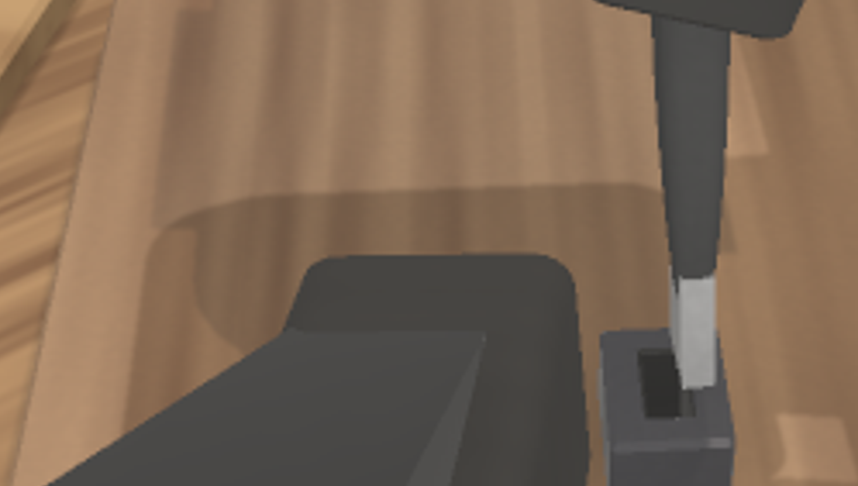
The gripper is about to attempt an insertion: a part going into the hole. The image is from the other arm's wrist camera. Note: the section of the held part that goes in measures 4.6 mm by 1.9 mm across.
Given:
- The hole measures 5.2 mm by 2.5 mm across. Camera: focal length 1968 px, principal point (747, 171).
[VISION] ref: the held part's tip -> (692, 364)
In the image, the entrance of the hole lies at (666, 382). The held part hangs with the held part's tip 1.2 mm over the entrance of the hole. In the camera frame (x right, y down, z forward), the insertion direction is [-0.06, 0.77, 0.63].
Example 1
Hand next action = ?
Tilt the part's top 3 degrees right and 6 degrees to the near side, pivoting on its tip. Turn it 2 degrees clockwise, as seen from its top. Move the part 1.5 mm left. Then push it straight in.
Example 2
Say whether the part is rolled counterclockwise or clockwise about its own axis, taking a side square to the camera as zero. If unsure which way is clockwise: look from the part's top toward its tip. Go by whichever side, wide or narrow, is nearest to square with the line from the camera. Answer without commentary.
counterclockwise
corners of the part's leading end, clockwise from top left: (673, 344), (702, 341), (713, 385), (682, 388)
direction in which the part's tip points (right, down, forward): [-0.01, 0.84, 0.54]
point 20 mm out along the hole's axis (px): (678, 107)
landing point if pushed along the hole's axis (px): (692, 379)
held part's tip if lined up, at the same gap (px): (666, 367)
